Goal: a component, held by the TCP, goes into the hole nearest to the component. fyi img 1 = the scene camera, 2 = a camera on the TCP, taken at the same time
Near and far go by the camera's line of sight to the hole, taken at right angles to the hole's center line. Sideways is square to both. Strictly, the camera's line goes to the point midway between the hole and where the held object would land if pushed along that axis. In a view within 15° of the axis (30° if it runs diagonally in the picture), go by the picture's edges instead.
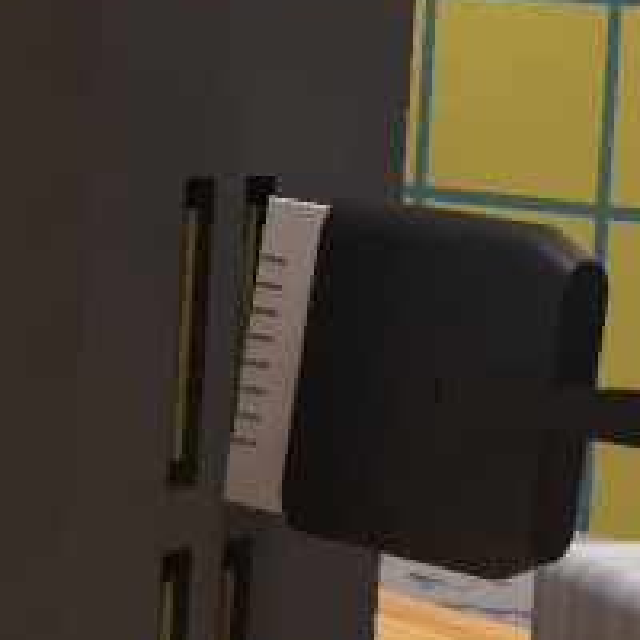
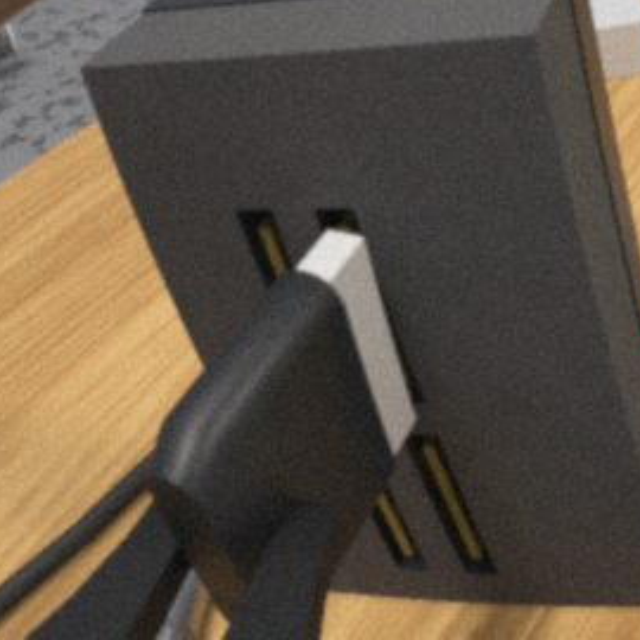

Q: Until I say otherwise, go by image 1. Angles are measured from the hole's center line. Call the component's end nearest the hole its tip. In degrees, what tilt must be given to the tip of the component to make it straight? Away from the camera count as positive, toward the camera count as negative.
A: -9°
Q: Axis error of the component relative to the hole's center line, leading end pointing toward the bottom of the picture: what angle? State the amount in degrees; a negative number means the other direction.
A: -3
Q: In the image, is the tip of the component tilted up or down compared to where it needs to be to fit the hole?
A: up
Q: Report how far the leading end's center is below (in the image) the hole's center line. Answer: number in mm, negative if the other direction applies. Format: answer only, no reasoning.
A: 2.1
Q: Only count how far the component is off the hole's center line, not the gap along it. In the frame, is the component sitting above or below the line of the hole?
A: Below
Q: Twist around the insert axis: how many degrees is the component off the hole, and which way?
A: 6°, clockwise
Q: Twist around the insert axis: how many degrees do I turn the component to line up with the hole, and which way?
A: 6°, counterclockwise
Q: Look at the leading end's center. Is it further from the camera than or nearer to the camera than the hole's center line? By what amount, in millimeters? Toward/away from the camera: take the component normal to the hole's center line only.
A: further, 0.4 mm
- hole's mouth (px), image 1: x=251, y=328
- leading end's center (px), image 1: x=260, y=349
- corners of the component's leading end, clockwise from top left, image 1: x=267, y=196, x=300, y=201, x=254, y=501, x=220, y=499
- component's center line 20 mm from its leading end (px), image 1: x=402, y=377
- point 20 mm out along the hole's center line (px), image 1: x=411, y=350
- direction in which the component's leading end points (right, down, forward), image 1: [-0.73, -0.06, 0.68]
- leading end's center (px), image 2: x=373, y=330
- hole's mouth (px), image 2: x=370, y=312
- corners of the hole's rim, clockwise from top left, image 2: x=313, y=208, x=353, y=207, x=425, y=404, x=388, y=403
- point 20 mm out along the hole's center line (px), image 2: x=320, y=415
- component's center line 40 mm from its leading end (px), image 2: x=221, y=556
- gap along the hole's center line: 1.2 mm
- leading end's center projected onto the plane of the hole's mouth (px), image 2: x=376, y=324
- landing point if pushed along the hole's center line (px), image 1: x=251, y=347
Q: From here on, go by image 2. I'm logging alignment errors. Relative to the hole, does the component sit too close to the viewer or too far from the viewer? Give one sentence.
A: It sits too far from the viewer.
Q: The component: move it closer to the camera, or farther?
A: Closer
